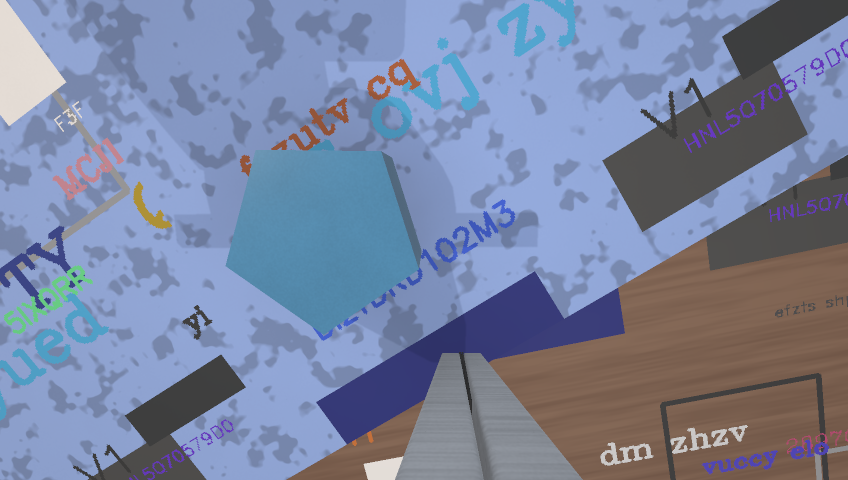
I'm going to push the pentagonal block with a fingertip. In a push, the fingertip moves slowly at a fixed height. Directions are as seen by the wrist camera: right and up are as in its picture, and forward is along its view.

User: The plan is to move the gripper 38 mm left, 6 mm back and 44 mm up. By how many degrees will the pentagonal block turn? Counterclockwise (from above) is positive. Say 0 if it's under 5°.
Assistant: 0

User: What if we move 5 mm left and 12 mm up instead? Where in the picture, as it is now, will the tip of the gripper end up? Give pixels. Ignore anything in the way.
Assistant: (445, 339)
